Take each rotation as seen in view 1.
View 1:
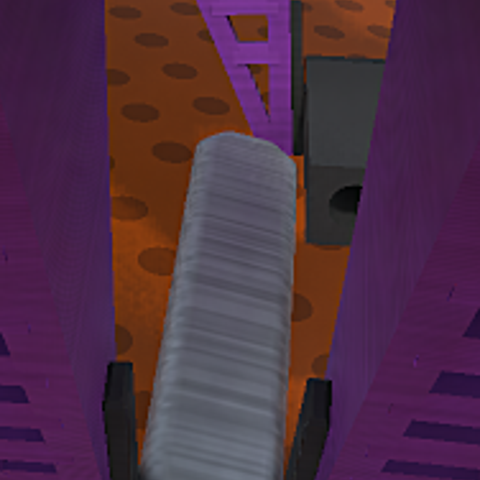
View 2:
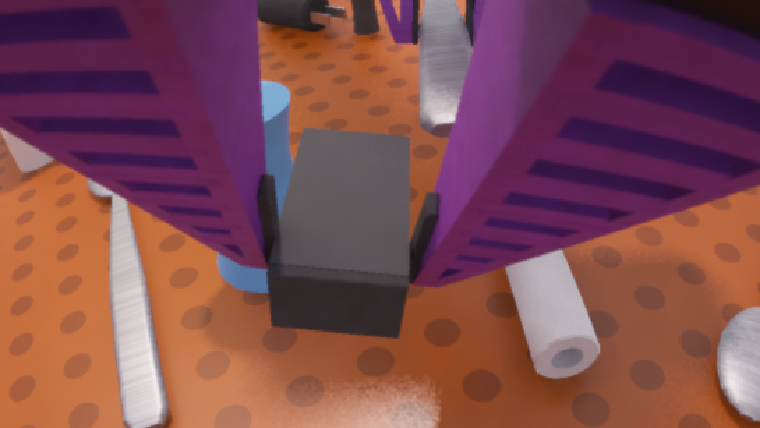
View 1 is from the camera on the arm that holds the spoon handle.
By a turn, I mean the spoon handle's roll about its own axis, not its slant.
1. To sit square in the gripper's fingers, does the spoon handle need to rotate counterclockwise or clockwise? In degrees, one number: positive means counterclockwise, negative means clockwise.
11.5
